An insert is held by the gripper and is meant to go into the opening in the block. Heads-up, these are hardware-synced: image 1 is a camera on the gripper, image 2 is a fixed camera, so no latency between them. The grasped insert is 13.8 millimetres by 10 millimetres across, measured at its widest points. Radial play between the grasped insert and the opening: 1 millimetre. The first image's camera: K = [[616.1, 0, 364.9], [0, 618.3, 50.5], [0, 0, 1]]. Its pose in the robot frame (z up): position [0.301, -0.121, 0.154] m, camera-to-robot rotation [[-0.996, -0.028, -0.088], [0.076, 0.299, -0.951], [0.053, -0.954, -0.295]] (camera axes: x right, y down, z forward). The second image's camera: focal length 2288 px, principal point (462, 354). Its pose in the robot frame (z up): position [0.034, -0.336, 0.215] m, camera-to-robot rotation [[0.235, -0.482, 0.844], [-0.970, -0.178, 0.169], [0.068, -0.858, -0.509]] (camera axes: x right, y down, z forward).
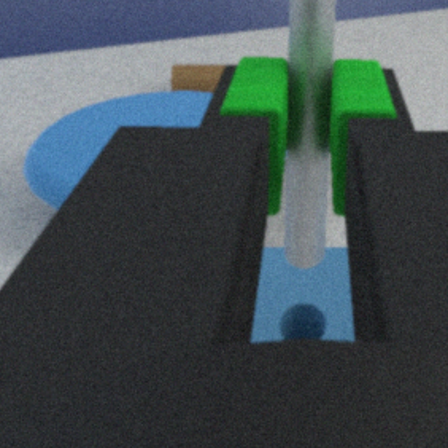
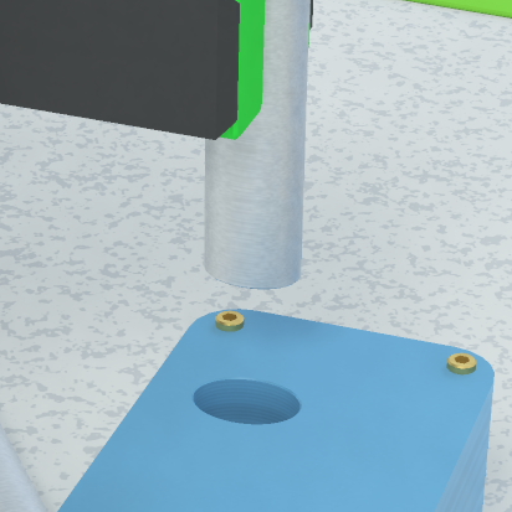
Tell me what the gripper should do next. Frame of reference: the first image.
It's lined up and straight, so push it straight in.
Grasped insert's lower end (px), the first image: (304, 251)
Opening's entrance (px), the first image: (302, 323)
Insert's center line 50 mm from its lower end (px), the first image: (310, 59)
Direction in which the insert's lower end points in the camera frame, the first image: [-0.06, 0.95, 0.30]
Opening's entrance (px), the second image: (246, 400)
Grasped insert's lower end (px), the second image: (252, 272)
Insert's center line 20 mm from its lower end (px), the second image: (255, 142)
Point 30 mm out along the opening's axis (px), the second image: (251, 215)
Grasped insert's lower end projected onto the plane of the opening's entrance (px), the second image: (249, 400)
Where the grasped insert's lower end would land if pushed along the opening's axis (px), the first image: (302, 322)
